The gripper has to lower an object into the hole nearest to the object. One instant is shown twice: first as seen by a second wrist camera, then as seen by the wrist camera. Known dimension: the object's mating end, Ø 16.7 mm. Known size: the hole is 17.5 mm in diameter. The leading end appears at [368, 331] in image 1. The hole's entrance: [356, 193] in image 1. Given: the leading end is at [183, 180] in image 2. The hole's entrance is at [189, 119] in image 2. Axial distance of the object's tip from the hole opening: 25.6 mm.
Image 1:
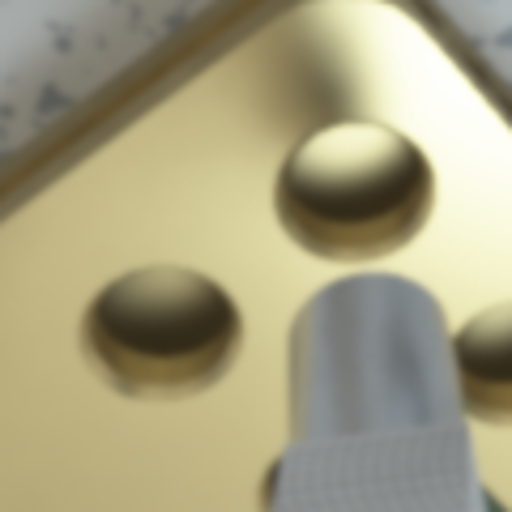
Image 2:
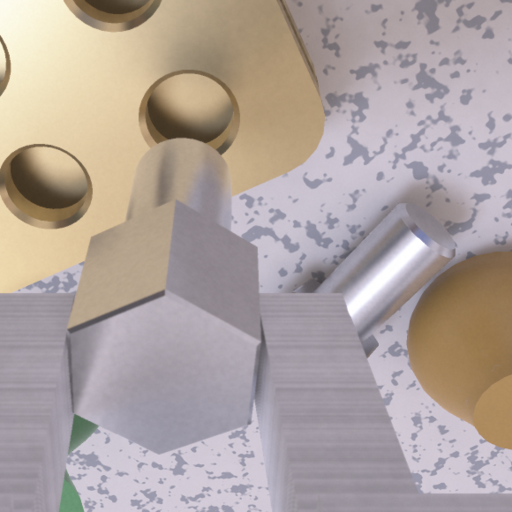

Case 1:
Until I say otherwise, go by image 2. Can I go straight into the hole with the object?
Yes. It's lined up and straight, so slide it straight in.
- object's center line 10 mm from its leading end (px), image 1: [374, 398]
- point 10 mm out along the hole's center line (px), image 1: [360, 242]
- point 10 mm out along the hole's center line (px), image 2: [186, 141]
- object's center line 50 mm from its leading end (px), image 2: [163, 365]
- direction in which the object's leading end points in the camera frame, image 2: [0.07, -0.60, 0.80]
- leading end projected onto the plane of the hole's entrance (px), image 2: [189, 119]
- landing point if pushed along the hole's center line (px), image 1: [356, 193]
